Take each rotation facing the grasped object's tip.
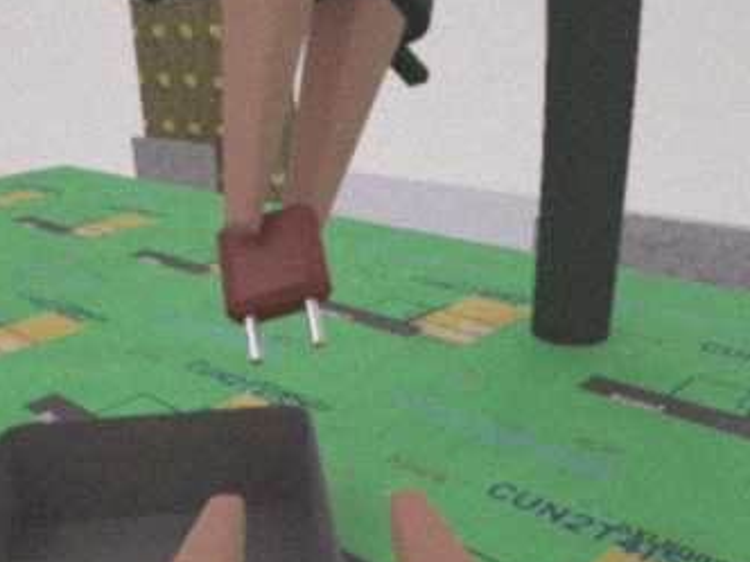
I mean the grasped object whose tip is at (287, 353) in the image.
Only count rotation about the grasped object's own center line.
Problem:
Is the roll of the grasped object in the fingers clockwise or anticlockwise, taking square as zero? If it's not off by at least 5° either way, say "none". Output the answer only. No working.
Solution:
Clockwise

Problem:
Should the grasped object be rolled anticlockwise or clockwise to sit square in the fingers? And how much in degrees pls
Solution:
Anticlockwise, 22°

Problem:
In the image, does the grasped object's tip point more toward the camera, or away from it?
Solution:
Toward
